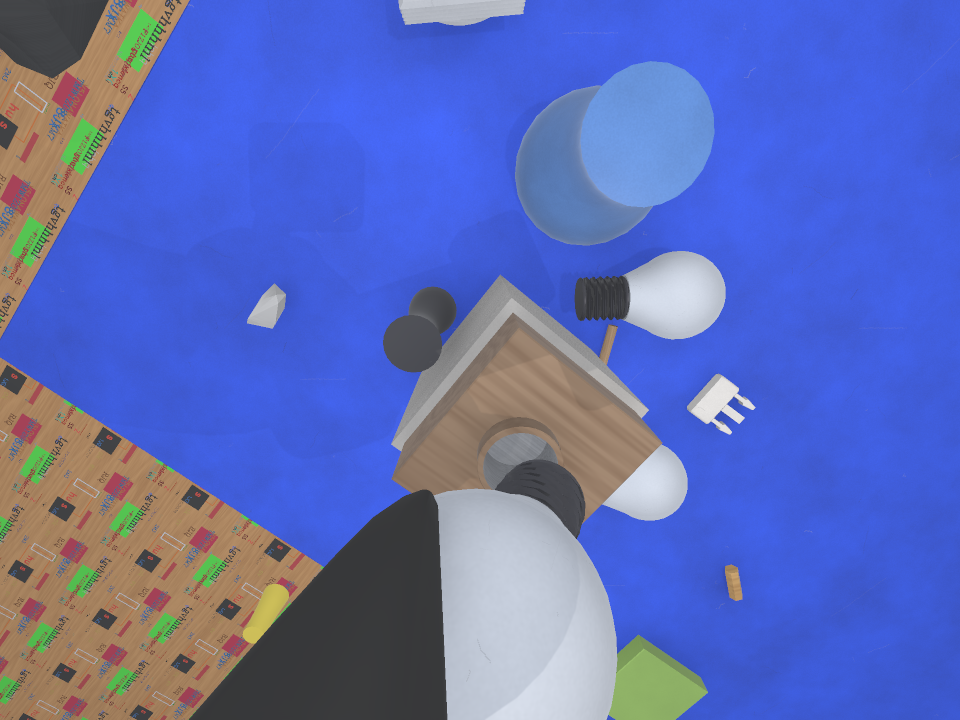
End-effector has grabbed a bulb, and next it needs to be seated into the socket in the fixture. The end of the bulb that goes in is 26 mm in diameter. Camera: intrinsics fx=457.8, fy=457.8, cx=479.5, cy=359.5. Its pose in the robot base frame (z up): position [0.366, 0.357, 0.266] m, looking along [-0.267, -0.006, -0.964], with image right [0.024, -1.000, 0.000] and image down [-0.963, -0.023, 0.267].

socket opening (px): (520, 467)
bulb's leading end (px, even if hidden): (543, 498)
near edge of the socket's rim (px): (513, 433)
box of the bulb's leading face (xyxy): [505, 460, 582, 535]
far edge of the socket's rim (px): (527, 499)
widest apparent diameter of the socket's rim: 75 px
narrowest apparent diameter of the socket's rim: 67 px
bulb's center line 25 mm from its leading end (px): (520, 541)
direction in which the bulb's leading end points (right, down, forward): [0.35, -0.15, 0.92]
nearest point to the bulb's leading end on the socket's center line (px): (527, 507)
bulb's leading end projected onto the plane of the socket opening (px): (533, 459)
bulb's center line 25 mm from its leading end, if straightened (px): (556, 555)
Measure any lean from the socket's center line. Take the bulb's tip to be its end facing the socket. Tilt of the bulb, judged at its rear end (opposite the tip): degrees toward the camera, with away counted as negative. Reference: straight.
10°
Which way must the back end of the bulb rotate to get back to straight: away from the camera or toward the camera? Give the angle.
Away from the camera, 10°
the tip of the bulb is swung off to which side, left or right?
right
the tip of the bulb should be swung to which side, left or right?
left
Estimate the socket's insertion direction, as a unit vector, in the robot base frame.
[0.00, 0.00, -1.00]
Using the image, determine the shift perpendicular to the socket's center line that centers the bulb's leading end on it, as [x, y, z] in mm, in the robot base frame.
[-3.1, 4.5, 0.0]
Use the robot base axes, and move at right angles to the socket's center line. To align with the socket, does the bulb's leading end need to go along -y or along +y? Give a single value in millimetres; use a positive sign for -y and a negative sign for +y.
-5
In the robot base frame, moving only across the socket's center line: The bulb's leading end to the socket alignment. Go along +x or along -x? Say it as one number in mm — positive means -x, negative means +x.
3
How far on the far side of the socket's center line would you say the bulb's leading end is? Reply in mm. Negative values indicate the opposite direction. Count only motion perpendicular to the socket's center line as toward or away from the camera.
-2
